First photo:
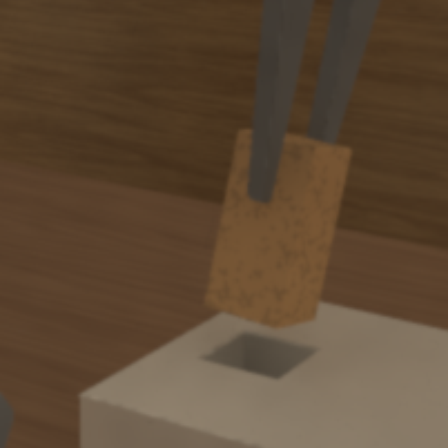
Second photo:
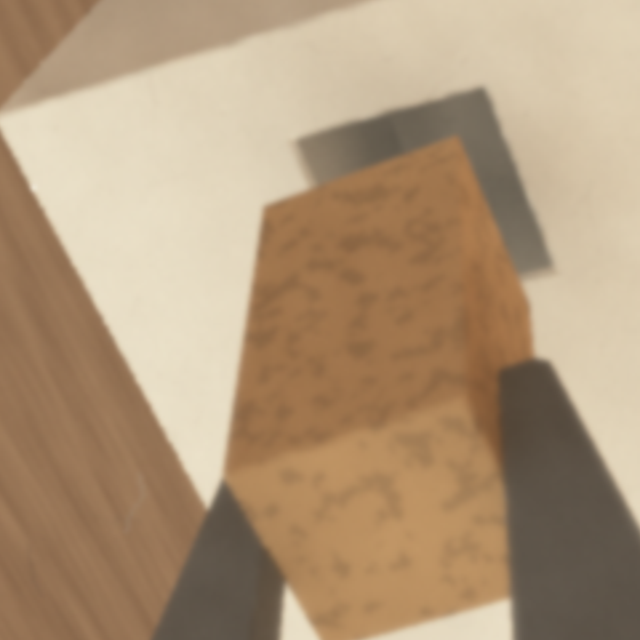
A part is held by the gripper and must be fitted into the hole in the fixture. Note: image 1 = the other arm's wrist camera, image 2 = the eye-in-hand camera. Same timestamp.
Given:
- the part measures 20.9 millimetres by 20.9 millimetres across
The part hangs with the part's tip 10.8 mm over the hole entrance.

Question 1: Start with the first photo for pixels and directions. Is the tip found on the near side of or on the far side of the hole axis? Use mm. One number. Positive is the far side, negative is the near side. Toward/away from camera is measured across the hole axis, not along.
0.2

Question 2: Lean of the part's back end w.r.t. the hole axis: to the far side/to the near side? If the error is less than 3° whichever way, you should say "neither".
Far side

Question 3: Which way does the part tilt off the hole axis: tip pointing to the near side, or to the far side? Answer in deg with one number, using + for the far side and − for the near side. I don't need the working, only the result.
-9

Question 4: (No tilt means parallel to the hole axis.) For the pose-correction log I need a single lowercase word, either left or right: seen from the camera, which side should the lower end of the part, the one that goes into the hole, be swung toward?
right

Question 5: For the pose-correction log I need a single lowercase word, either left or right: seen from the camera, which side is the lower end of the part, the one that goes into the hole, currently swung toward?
left

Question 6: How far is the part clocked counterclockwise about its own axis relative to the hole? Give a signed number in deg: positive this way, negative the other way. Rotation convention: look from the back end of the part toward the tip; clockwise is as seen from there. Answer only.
0

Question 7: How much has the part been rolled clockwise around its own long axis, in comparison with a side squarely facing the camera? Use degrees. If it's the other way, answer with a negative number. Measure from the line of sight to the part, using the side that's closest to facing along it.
26
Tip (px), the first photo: (260, 313)
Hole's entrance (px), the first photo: (260, 353)
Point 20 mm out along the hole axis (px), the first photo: (262, 279)
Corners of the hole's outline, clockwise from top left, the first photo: (200, 357), (244, 330), (318, 348), (277, 378)
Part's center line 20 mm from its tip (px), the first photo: (276, 236)
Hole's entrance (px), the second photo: (423, 205)
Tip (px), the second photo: (398, 253)
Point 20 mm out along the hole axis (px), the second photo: (378, 305)
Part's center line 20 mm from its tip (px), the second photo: (396, 363)
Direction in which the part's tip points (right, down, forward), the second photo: [0.05, -0.59, 0.81]
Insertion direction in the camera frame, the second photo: [0.27, -0.58, 0.77]
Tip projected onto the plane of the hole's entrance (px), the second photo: (422, 202)
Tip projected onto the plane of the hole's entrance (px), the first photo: (258, 352)

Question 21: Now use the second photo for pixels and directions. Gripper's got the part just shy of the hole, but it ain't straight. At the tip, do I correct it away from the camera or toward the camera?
Toward

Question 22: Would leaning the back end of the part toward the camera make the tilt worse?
Yes
